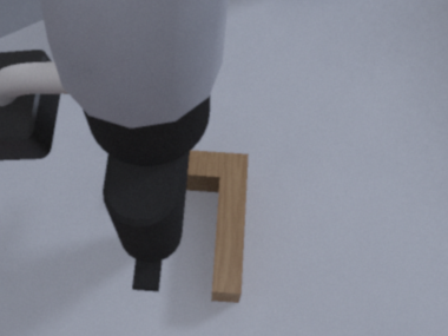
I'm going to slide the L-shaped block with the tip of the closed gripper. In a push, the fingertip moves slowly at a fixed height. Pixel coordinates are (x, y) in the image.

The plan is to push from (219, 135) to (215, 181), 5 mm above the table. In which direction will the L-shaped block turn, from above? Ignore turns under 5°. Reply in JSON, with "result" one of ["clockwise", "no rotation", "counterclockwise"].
{"result": "no rotation"}
